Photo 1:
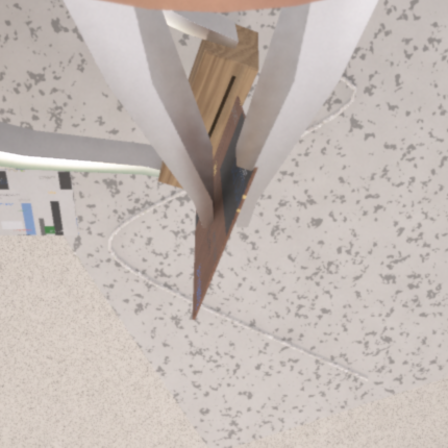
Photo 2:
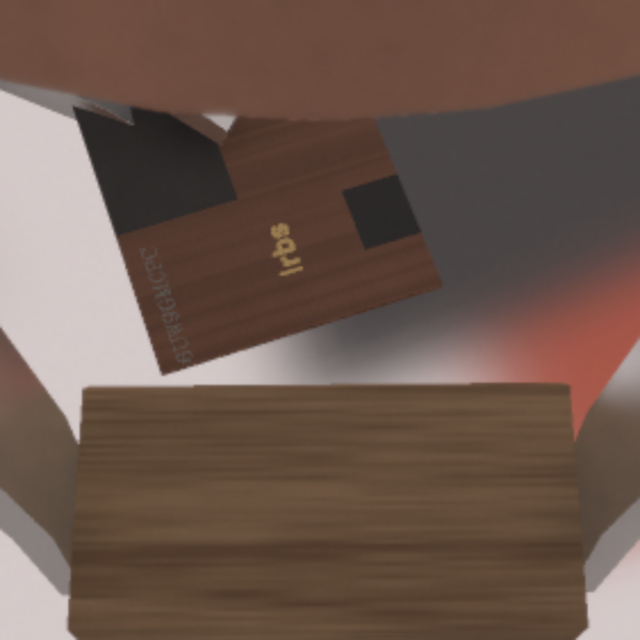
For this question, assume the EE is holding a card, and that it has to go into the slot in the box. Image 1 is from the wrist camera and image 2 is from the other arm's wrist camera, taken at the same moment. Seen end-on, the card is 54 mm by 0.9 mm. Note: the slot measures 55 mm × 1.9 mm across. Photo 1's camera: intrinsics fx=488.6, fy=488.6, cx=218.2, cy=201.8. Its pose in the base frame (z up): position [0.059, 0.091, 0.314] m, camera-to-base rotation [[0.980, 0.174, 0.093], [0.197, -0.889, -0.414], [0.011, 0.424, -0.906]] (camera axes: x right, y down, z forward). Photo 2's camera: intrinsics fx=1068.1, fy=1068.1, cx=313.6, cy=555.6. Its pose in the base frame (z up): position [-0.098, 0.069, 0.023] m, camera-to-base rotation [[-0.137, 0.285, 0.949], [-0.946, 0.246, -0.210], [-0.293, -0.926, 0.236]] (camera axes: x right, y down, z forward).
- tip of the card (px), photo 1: (216, 153)
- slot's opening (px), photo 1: (213, 125)
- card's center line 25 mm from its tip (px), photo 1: (218, 172)
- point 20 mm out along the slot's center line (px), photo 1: (210, 150)
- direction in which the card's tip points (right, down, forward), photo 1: [-0.03, -0.40, 0.92]
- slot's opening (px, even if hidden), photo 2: (297, 422)
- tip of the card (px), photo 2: (303, 330)
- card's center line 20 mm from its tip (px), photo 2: (269, 237)
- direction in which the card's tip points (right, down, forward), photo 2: [0.32, 0.91, -0.24]
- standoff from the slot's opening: 19.4 mm
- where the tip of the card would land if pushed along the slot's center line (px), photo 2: (303, 429)
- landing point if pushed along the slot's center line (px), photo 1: (218, 129)

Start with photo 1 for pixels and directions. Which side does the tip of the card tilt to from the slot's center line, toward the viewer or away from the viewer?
away

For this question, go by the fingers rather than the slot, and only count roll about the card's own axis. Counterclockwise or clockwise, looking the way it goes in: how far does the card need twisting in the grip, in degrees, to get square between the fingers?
counterclockwise, 21.1 degrees

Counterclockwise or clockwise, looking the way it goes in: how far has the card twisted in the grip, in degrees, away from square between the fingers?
clockwise, 21.1 degrees

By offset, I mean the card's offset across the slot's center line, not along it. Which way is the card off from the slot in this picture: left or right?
right

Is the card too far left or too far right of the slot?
right

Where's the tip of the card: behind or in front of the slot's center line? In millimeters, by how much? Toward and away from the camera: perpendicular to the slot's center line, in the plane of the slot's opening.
1.8 mm behind

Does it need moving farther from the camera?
No.

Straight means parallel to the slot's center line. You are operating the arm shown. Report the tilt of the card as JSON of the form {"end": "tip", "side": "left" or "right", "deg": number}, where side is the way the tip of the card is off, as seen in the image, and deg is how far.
{"end": "tip", "side": "left", "deg": 2.8}

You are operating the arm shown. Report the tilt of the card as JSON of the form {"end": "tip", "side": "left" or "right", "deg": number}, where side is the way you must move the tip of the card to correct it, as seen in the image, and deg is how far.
{"end": "tip", "side": "right", "deg": 2.8}

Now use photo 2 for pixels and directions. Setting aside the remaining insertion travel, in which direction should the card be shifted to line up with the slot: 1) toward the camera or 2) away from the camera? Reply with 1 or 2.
1

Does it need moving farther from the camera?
No.
